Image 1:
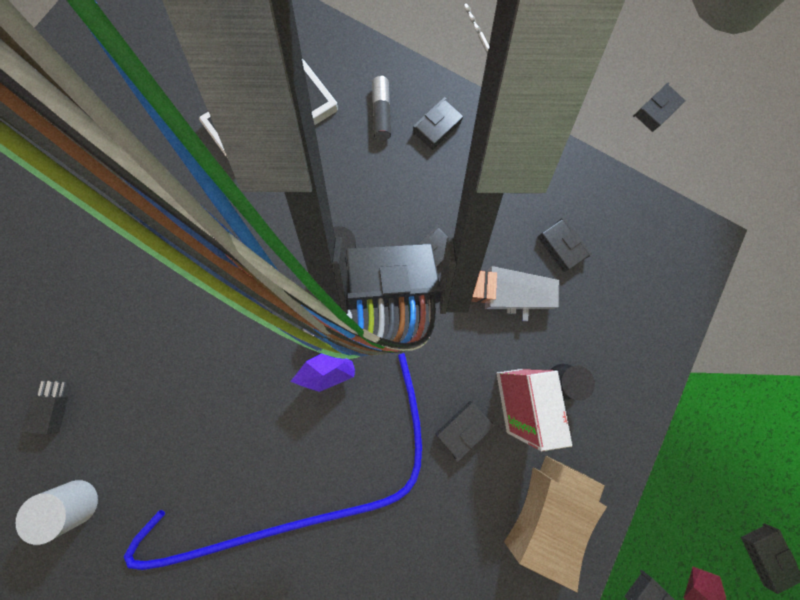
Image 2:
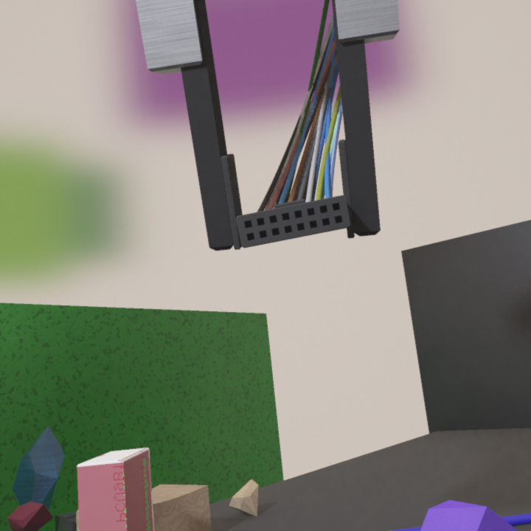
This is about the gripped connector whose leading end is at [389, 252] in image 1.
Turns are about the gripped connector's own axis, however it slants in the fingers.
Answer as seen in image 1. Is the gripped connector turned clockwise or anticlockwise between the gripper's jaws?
Clockwise
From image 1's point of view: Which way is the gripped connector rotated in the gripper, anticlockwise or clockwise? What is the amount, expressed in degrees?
5 degrees clockwise
